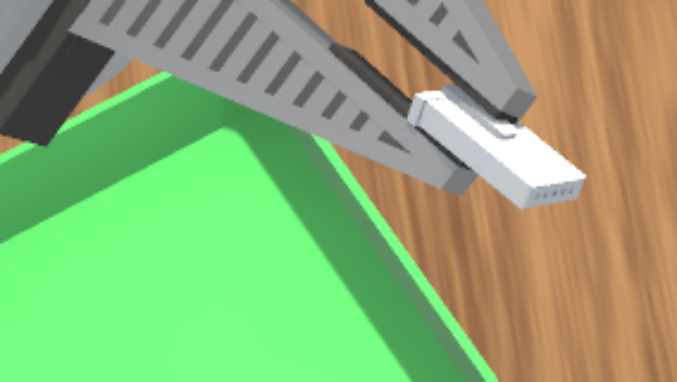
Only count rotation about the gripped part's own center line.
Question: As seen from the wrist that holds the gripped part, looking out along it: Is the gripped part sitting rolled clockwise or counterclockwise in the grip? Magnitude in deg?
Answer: 23° clockwise
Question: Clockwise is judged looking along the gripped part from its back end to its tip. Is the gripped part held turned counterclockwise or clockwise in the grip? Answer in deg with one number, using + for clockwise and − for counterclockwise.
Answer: 23
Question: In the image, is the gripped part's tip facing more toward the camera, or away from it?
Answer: Toward
